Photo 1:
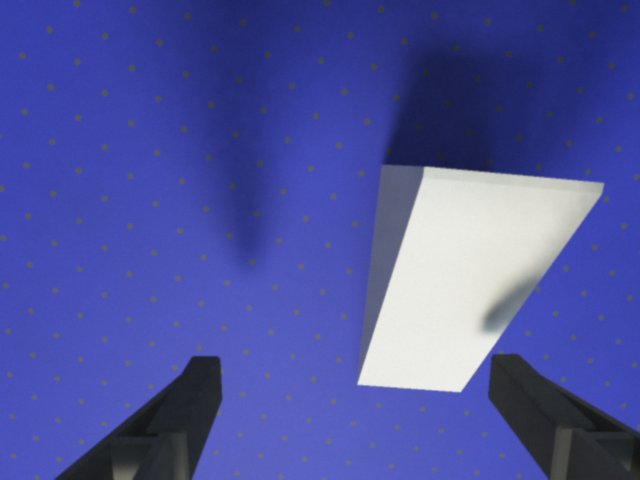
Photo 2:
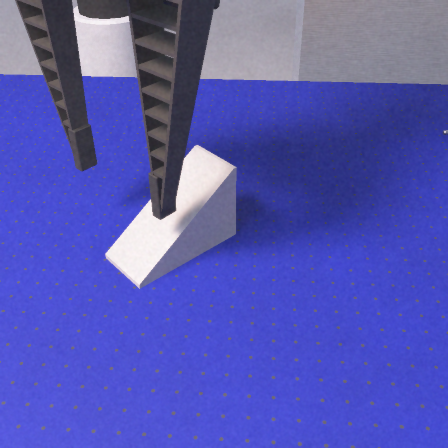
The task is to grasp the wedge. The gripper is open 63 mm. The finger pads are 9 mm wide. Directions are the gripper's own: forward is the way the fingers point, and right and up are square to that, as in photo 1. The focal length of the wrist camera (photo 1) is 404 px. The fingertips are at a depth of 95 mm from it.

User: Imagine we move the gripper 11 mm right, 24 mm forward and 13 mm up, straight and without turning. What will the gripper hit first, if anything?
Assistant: The wedge

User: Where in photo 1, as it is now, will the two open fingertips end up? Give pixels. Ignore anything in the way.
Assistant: (276, 290) and (494, 289)

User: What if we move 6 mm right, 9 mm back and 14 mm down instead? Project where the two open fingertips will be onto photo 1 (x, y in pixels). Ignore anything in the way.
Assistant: (241, 460) and (527, 457)
